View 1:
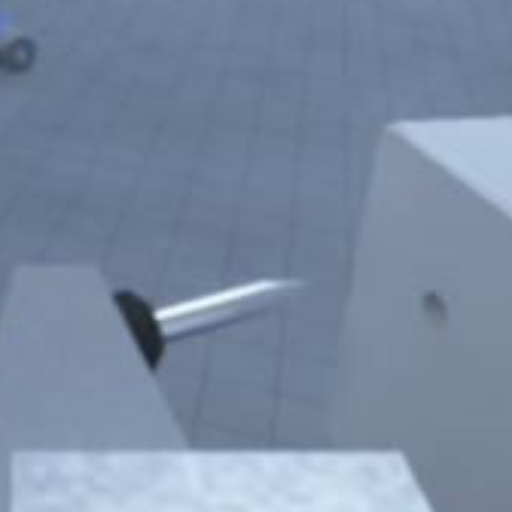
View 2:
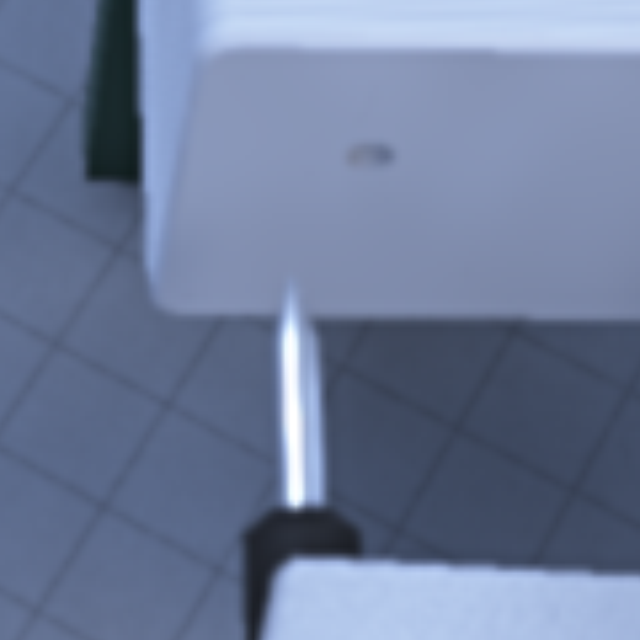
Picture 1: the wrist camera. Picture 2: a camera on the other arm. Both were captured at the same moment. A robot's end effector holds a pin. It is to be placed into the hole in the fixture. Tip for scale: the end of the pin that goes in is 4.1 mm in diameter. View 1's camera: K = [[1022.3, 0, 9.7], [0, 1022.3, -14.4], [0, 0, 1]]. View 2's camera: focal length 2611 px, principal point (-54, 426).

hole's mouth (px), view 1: (434, 311)
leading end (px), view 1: (310, 283)
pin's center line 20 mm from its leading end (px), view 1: (160, 326)
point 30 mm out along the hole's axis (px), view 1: (204, 334)
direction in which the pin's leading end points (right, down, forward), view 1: [0.96, -0.20, 0.19]
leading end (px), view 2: (292, 277)
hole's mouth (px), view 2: (369, 156)
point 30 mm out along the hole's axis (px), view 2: (392, 464)
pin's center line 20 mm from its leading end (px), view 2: (300, 502)
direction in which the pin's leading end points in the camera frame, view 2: [0.00, -0.97, 0.23]
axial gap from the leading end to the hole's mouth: 12 mm
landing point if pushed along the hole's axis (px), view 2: (284, 155)
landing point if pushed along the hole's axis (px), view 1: (397, 276)

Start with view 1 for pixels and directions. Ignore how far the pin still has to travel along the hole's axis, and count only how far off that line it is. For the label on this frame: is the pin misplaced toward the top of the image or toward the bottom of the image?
Top

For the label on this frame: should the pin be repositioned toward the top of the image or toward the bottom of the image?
Bottom

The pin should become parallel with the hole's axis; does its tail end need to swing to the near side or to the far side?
near side

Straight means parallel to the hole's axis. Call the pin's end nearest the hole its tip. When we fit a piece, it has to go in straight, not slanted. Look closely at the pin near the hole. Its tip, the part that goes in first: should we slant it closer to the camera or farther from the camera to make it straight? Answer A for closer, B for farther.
B

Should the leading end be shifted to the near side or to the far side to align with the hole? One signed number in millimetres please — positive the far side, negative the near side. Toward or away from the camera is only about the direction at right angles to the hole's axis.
-6

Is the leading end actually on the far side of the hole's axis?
yes

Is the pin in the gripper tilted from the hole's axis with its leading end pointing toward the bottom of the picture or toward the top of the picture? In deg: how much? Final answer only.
up, 10°

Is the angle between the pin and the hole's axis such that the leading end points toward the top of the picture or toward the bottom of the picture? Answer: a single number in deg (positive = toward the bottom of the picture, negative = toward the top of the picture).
-10

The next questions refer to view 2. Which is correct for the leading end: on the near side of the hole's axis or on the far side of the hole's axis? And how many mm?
near side, 1 mm
